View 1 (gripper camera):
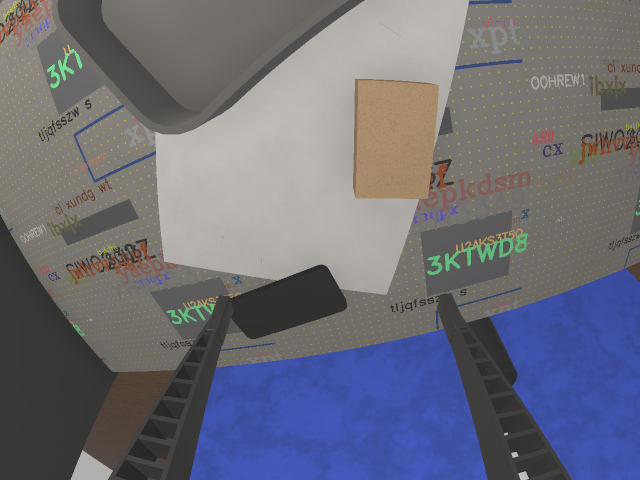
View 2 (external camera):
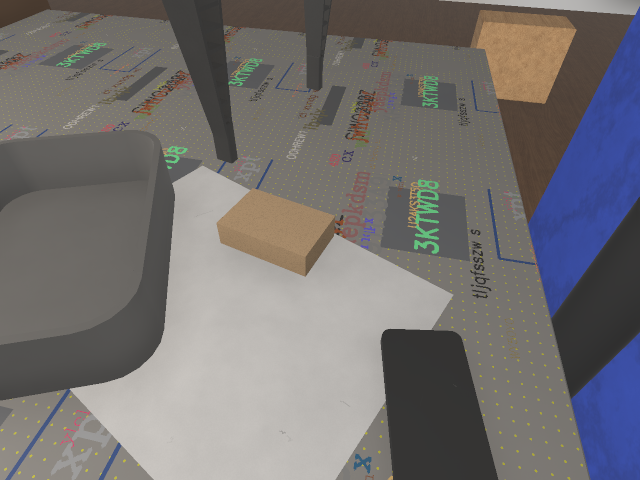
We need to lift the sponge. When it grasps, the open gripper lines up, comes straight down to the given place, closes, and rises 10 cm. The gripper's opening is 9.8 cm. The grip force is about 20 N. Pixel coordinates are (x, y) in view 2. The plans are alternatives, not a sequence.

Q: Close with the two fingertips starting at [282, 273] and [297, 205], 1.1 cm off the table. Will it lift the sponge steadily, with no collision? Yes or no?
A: Yes

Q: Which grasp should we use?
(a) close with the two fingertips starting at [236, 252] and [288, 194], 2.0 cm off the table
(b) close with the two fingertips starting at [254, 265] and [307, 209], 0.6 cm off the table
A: (b)
